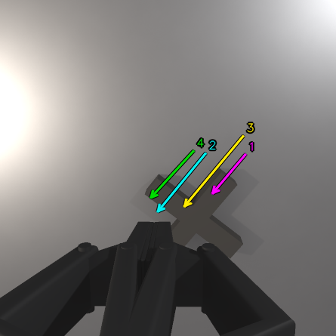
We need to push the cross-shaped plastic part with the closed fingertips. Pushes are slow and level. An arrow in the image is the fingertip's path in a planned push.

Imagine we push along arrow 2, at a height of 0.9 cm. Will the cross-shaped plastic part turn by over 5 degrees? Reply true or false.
true
